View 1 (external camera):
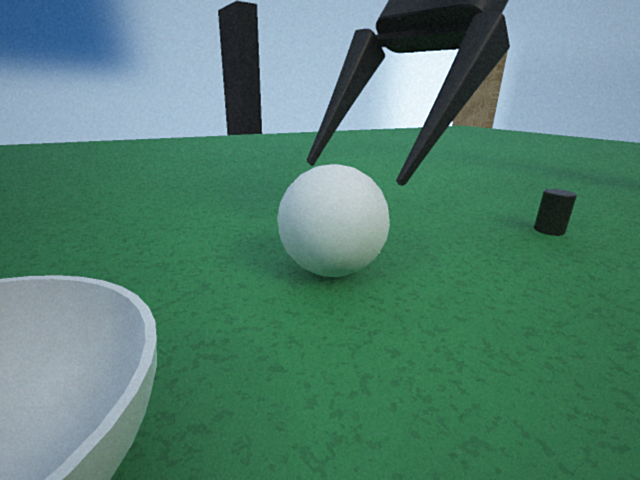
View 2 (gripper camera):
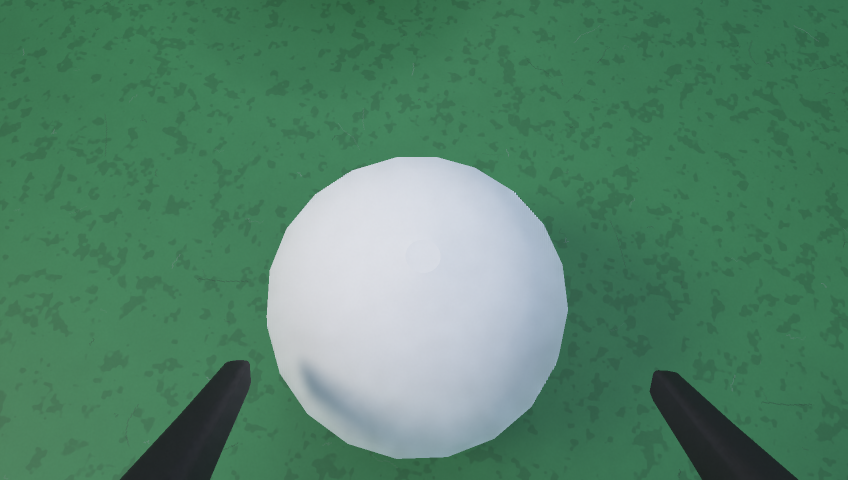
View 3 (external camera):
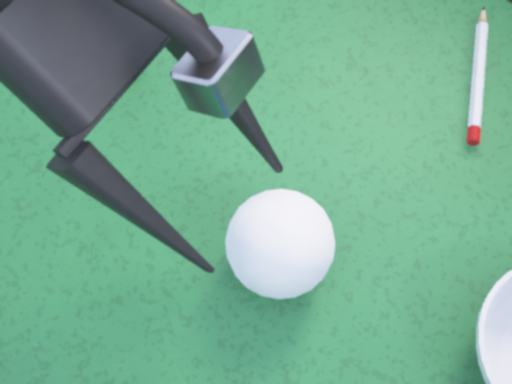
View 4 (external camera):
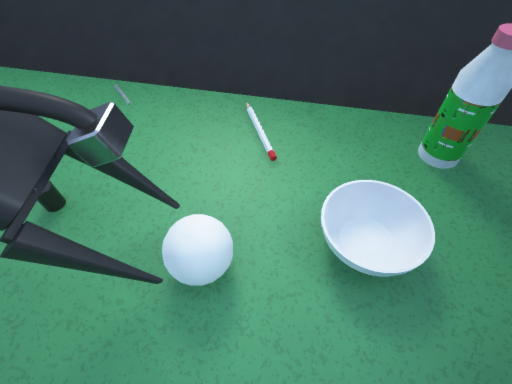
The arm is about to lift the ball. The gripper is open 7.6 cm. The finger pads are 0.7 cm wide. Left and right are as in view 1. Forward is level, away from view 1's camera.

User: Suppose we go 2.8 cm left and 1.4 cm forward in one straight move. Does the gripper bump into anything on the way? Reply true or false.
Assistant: true
